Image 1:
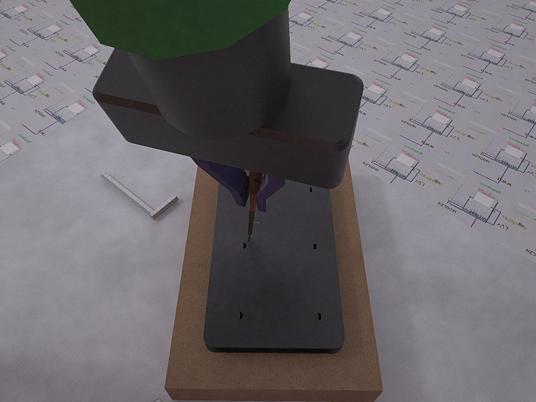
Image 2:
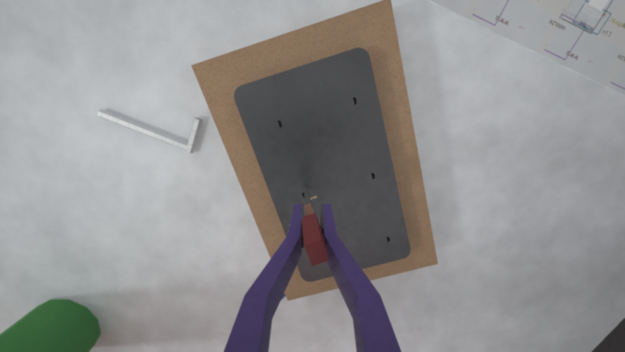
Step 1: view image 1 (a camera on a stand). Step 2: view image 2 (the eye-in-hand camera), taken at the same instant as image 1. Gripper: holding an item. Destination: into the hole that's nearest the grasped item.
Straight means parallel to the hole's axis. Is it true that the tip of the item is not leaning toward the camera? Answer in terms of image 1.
No
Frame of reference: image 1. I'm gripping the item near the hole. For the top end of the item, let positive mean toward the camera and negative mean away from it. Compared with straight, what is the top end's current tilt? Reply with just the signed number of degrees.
-1.9
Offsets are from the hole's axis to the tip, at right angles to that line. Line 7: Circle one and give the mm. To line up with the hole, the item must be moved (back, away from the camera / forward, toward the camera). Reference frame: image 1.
Forward, toward the camera, 4.5 mm
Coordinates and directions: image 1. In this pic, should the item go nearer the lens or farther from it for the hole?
Nearer
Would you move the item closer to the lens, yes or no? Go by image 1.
Yes
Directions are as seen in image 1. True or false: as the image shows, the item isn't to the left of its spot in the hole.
True
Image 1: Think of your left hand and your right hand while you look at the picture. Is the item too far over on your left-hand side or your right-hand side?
It's too far over on the right-hand side.
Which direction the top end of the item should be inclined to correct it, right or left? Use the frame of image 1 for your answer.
It should be inclined to the left.
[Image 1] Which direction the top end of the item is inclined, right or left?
It is inclined to the right.
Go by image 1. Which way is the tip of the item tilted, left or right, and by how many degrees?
Left, 4.9 degrees
